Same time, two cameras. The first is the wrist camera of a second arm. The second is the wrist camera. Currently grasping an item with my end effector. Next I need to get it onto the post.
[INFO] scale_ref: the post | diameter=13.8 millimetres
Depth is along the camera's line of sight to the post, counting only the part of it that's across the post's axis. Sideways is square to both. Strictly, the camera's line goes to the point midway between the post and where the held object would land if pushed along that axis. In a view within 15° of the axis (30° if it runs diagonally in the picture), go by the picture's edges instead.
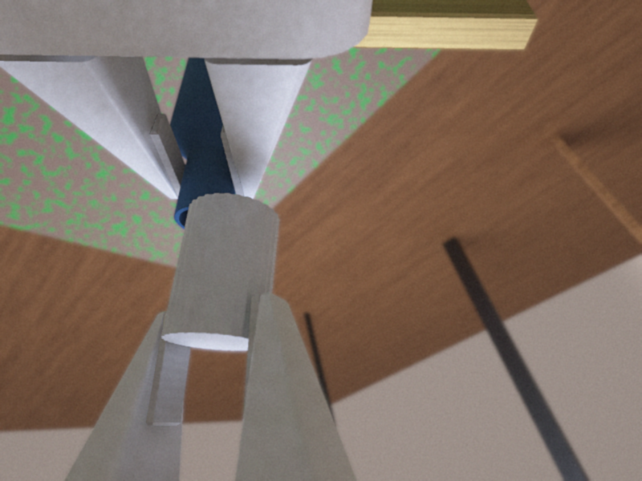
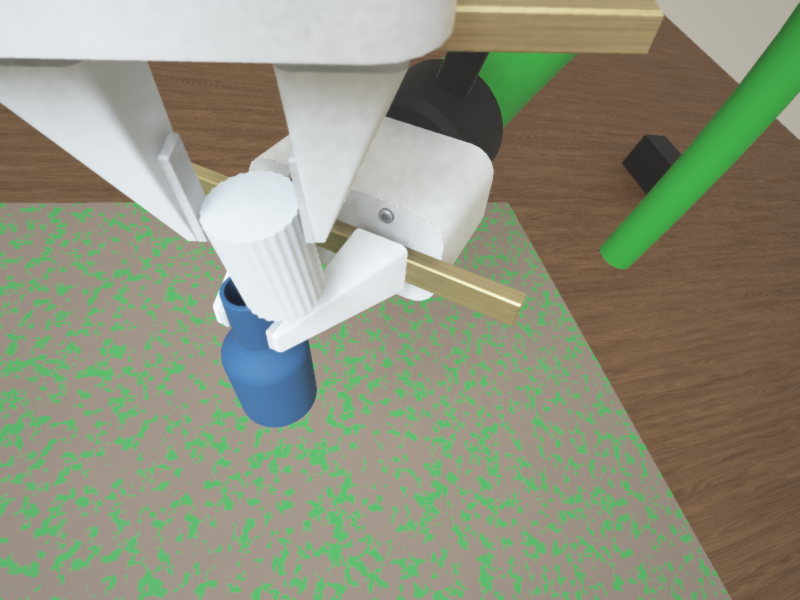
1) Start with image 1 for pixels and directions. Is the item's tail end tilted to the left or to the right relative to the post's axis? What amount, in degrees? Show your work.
Leading end at [235, 216]
20 mm back along its center line: [222, 298]
If it were straight, that would be at [224, 295]
The difference has a component of 1.3 px to the left
At about 4.86 px/mm, that's 1.3 / 4.86 = 0.3 mm
Its tail end leans asin(0.3 / 20) = 1° that way, so its leading end points to the right
=> Left, 1°

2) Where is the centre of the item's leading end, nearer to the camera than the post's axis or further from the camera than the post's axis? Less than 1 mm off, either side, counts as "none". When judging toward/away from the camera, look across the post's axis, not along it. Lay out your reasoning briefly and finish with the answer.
Image 1: leading end at [235, 216], post at [202, 222]
Image 2: leading end at [284, 286], post at [246, 288]
Let g be the gap along the axis, d the offset away from image 1's camera, and s the offset to the right in image 1
s ≈ 7.2 mm
In image 1 it looks -2.7 mm out along the axis: 0.85 g + 0.53 d - 0.02 s = -2.7
In image 2 it looks 9.1 mm across the axis (right is positive): -0.93 d + 0.37 s = 9.1
Solving: g = 1.3 mm, d = -6.9 mm
=> Nearer

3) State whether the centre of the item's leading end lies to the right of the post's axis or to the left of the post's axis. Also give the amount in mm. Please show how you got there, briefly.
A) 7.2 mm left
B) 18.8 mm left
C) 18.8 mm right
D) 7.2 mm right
Leading end at [235, 216], post at [202, 222]
Gap along the axis ≈ 1.4 mm
Pushed straight on, it lands at [235, 211]
Its miss has a component of 30.9 px to the right
Scale that way ≈ 4.28 px/mm
Offset = 30.9 / 4.28 = 7.2 mm
=> D

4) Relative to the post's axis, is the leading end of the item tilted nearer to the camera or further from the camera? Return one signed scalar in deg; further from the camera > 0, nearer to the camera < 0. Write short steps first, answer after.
Leading end at [235, 216]
20 mm back along its center line: [222, 298]
If it were straight, that would be at [224, 295]
The difference has a component of 4.4 px further from the camera
At about 1.8 px/mm, that's 4.4 / 1.8 = 2.4 mm
Its tail end leans asin(2.4 / 20) = 7° that way, so its leading end points nearer to the camera
=> -7
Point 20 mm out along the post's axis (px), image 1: [188, 297]
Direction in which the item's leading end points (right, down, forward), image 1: [0.05, -0.91, 0.41]
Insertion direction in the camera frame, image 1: [0.00, -0.86, 0.51]
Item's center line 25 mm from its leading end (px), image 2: [256, 219]
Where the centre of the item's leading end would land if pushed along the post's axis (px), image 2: [285, 290]

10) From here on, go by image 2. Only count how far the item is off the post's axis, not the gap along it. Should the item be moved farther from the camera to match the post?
Yes

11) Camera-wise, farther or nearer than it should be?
Nearer
